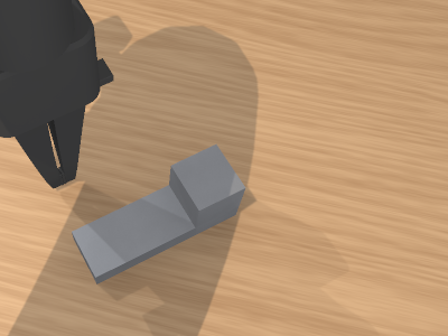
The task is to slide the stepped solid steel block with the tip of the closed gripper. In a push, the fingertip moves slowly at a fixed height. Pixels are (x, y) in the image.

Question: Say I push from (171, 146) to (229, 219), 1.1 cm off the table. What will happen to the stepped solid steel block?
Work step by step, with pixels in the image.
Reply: In the image, it goes mostly down.
The center of mass is at (173, 209).
The push's line passes right of the center of mass.
Pushing down, right of the center of mass, turns it clockwise.
Answer: It slides, and turns clockwise by about 35° (seen from above).
